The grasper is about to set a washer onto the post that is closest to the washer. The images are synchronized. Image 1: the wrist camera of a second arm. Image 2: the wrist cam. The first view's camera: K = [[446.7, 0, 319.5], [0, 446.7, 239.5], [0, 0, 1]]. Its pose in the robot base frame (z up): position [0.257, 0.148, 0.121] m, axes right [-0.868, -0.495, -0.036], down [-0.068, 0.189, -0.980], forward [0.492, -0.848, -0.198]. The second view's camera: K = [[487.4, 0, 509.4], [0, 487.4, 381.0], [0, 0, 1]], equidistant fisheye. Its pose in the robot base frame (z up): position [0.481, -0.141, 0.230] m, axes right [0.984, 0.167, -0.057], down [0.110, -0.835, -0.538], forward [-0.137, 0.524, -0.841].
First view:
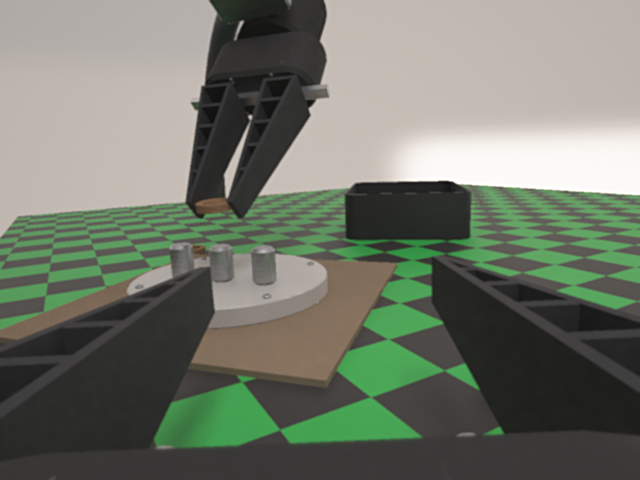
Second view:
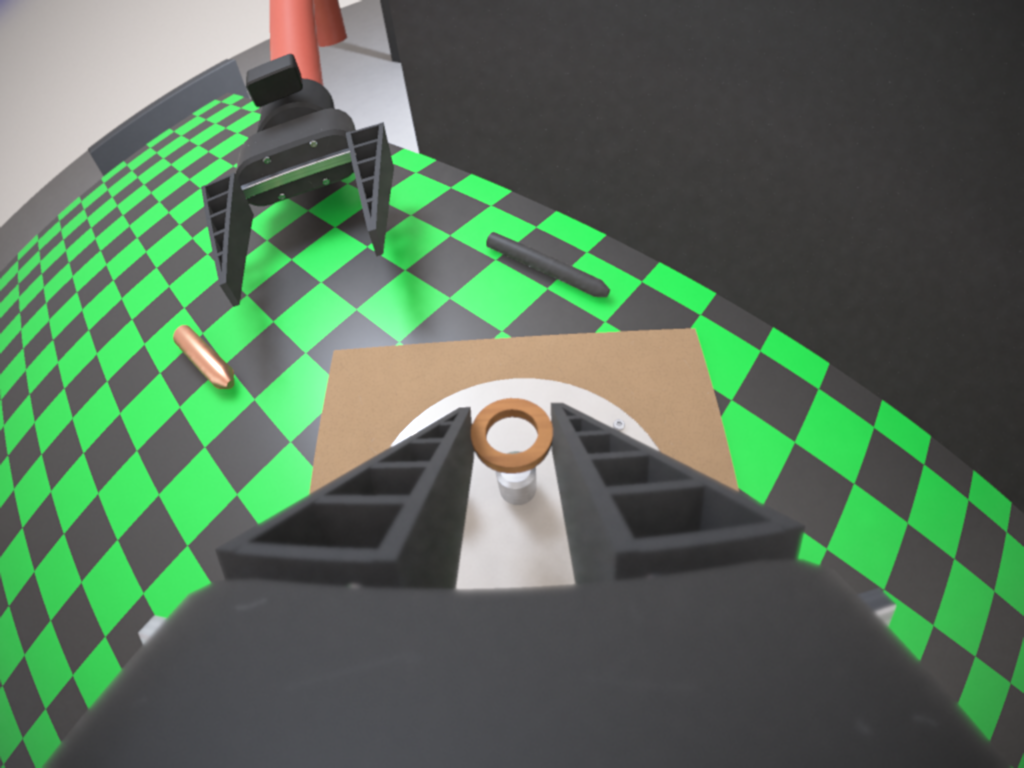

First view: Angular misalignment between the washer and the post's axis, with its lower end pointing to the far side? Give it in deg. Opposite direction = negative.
4.0

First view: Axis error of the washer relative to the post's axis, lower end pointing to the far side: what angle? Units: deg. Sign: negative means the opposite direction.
4.0

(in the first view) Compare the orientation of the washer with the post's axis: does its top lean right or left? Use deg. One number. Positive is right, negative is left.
-3.7

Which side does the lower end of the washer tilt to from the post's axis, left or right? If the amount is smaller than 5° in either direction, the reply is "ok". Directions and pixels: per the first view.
ok
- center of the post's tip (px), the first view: [220, 245]
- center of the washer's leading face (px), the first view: [217, 209]
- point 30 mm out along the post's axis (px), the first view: [216, 201]
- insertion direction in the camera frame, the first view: [0.04, 0.98, 0.20]
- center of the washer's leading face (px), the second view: [512, 439]
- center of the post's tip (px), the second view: [515, 467]
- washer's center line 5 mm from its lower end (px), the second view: [511, 431]
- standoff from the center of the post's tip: 24.7 mm
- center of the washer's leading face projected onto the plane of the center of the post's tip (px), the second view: [515, 467]
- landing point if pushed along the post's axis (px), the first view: [220, 245]
